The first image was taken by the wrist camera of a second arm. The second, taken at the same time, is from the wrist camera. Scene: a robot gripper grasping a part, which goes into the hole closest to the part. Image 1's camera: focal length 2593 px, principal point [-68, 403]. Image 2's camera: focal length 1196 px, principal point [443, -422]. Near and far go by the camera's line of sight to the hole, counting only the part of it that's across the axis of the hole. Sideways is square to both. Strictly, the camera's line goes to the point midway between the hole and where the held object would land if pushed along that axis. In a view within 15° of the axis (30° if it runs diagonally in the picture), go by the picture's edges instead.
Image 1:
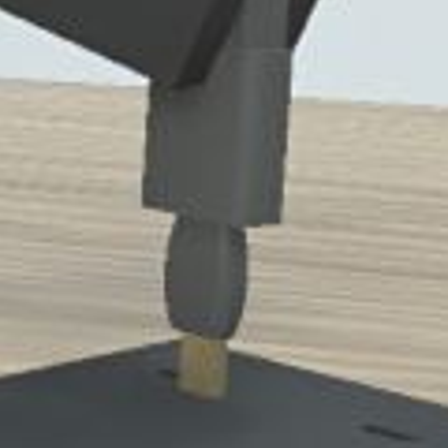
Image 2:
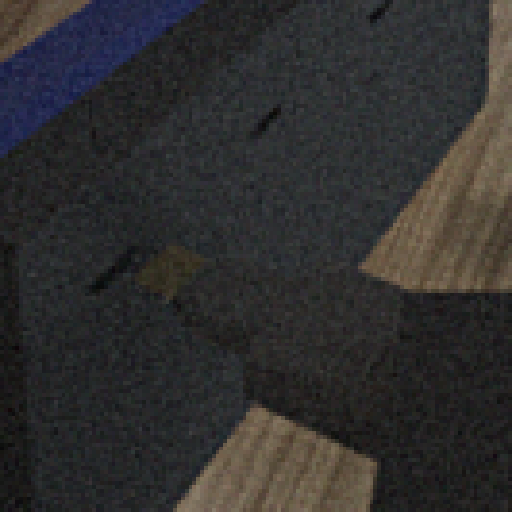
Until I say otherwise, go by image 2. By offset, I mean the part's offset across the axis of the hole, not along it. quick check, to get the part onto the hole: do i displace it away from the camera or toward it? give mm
toward the camera, 5 mm

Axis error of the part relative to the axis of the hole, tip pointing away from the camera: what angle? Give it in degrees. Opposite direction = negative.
2

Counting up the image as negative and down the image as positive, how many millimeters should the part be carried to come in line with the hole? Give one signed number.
+2 mm

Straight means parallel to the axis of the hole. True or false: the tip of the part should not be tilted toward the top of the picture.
False

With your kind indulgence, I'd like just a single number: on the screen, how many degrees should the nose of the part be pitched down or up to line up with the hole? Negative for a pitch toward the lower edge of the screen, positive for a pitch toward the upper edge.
+2°
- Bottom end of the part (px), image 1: [198, 392]
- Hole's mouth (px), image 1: [182, 377]
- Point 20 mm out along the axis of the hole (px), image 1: [189, 149]
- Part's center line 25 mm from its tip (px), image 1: [218, 97]
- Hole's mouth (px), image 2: [112, 273]
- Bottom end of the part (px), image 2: [151, 265]
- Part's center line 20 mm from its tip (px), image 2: [334, 345]
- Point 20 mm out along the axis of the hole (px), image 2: [301, 366]
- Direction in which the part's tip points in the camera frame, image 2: [-0.89, -0.07, 0.46]
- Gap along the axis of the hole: 0 mm
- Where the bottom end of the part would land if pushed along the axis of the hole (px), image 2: [150, 265]
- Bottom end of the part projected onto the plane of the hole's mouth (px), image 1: [198, 393]
